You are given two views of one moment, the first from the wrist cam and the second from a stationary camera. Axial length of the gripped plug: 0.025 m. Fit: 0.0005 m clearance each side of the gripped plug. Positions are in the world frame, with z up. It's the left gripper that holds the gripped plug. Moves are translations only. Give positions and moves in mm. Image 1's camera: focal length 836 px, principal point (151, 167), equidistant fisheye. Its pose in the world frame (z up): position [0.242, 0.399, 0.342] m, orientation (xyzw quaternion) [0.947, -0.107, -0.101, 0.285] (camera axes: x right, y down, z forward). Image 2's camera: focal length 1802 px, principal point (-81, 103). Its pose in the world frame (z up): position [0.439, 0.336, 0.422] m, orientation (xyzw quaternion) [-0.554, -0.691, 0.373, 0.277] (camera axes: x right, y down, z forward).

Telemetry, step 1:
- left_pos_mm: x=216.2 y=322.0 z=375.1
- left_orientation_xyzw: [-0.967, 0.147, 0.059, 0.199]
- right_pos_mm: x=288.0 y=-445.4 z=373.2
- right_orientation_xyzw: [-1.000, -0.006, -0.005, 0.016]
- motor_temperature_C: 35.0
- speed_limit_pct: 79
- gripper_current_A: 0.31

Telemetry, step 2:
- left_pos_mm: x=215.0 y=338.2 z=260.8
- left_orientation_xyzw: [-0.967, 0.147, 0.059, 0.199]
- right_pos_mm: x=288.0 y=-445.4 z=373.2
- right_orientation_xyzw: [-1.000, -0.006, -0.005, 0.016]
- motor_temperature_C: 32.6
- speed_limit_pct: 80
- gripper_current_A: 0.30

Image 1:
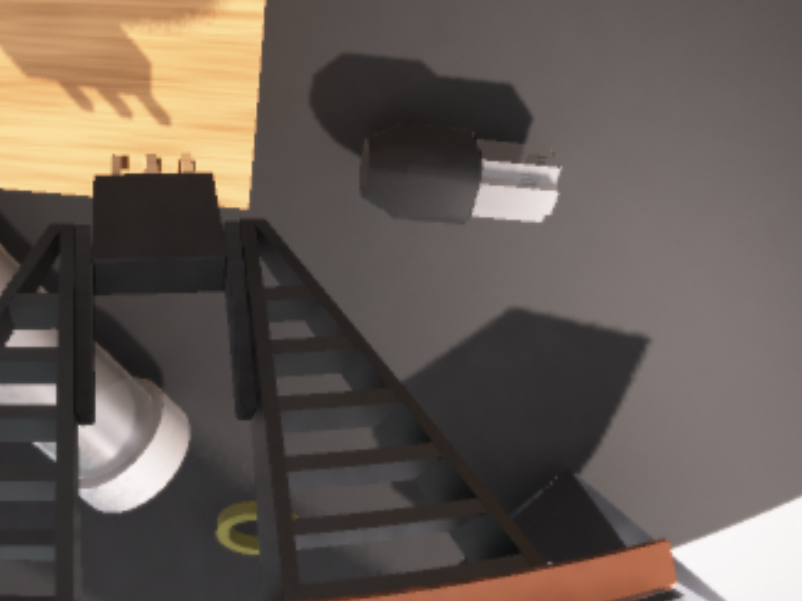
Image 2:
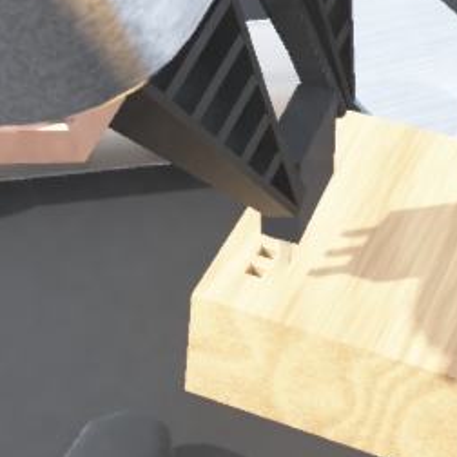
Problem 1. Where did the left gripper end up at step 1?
x=216.2 y=322.0 z=375.1
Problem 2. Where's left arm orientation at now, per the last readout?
[-0.967, 0.147, 0.059, 0.199]
